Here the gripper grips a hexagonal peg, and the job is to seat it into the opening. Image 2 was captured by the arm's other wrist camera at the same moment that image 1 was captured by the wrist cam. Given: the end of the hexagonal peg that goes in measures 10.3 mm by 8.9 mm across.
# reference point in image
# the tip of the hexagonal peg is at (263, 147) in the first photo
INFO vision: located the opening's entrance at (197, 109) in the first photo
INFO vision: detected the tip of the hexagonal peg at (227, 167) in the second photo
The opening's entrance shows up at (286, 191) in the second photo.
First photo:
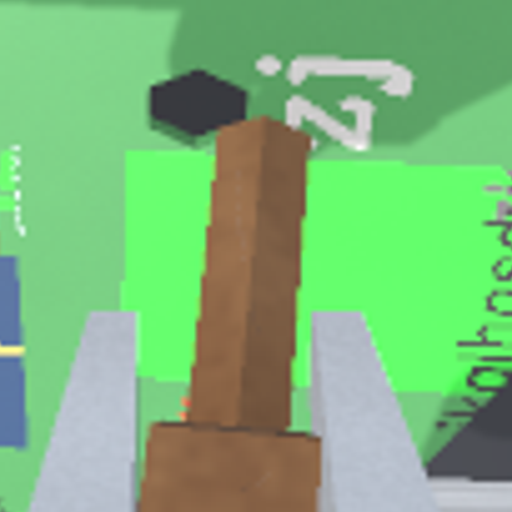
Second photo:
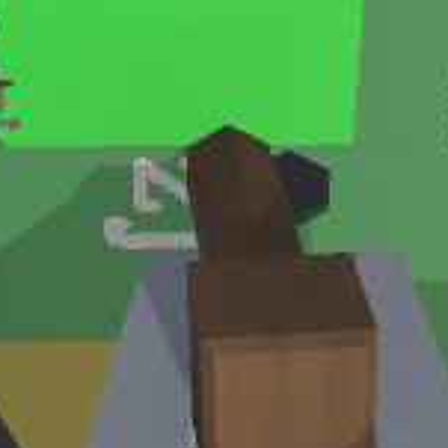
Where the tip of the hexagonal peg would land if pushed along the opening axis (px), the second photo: (227, 163)
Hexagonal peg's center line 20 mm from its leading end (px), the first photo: (247, 326)
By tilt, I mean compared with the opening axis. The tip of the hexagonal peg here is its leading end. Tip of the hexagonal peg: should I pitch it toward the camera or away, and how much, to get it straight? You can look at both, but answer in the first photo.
Away, 9°
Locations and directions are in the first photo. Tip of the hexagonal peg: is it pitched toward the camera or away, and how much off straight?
Toward, 9°
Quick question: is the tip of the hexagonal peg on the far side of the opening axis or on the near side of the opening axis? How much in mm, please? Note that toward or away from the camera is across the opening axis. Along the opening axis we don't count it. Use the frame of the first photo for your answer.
4 mm to the far side
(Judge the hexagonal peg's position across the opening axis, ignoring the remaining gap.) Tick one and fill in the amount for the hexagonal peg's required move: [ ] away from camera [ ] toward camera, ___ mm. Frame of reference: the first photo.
Toward camera, 4 mm
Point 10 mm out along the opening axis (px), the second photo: (294, 245)
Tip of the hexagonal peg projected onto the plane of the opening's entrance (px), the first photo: (263, 140)
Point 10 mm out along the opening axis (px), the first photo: (193, 186)
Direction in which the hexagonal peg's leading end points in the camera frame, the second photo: [-0.10, -0.37, 0.92]
